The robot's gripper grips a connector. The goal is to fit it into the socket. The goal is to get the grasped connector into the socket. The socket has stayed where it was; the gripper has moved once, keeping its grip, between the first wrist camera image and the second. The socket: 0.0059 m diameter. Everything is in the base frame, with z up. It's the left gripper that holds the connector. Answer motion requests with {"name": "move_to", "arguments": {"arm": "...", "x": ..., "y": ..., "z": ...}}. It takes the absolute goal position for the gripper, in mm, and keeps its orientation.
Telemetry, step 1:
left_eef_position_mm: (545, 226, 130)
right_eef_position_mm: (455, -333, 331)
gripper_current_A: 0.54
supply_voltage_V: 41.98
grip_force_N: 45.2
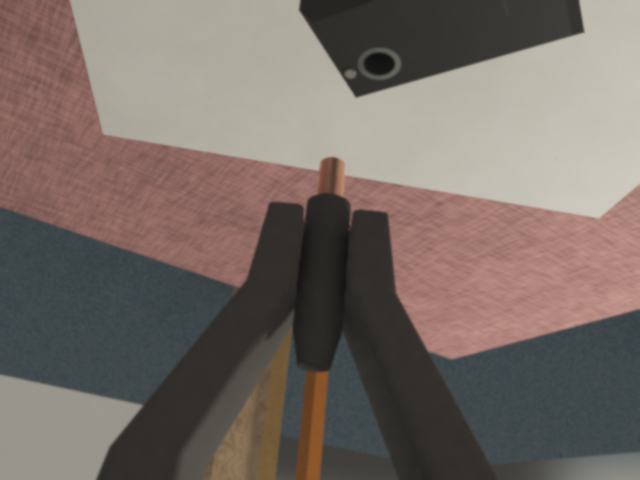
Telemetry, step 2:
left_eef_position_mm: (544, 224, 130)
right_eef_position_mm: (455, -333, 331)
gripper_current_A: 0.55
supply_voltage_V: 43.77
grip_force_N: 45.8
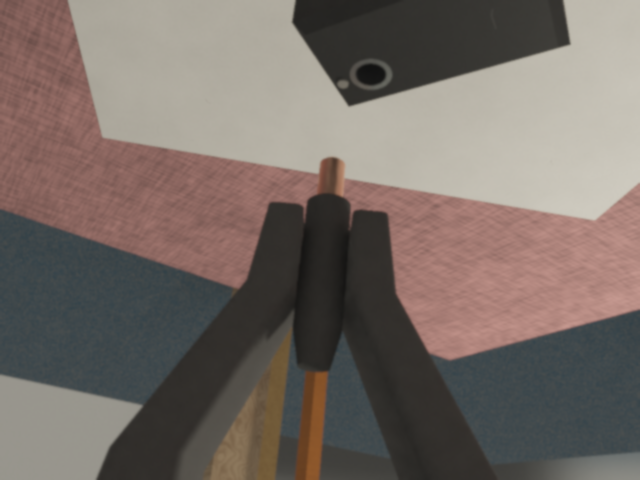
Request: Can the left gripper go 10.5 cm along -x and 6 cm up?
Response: {"name": "move_to", "arguments": {"arm": "left", "x": 439, "y": 224, "z": 190}}
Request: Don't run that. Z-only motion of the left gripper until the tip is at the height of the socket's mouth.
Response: {"name": "move_to", "arguments": {"arm": "left", "x": 544, "y": 224, "z": 125}}
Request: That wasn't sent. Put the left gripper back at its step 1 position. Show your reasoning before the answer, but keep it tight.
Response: Now at (544, 224, 130)
Move by (1, 2, 0)
x: 544 + 1 = 545
y: 224 + 2 = 226
z: 130 + 0 = 130
Final answer: {"name": "move_to", "arguments": {"arm": "left", "x": 545, "y": 226, "z": 130}}
